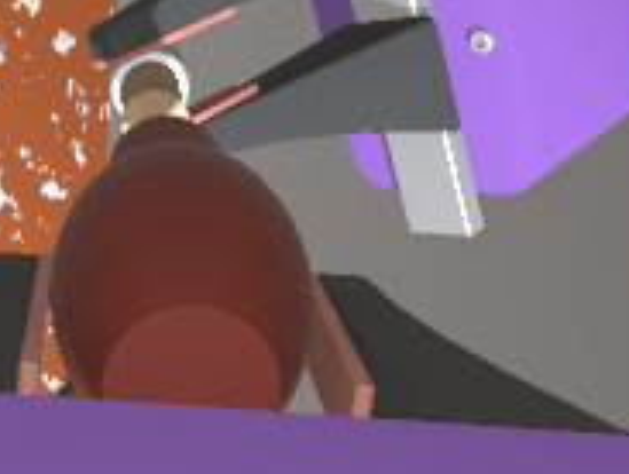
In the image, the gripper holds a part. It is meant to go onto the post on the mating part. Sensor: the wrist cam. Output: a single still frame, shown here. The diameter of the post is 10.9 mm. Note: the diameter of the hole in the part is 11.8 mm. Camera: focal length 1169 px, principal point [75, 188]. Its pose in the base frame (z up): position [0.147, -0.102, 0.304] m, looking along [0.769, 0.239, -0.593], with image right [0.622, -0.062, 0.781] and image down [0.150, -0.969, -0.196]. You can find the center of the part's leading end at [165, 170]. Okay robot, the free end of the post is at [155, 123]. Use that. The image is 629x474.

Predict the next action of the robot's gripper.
Shift the part 0.7 mm to the left and 1.6 mm toward the top of the picture. Then slide it straight on.

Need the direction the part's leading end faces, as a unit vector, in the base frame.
[0.72, 0.50, -0.48]

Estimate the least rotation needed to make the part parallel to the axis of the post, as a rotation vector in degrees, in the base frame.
[-1, 1, 0]

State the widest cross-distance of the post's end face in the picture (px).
67

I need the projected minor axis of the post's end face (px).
65

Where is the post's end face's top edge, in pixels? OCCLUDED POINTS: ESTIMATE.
[156, 90]

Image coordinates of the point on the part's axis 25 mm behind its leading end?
[172, 225]

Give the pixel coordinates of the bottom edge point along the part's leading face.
[164, 225]

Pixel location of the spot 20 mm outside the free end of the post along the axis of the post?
[160, 153]

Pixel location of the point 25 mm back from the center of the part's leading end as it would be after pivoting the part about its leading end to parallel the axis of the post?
[174, 224]
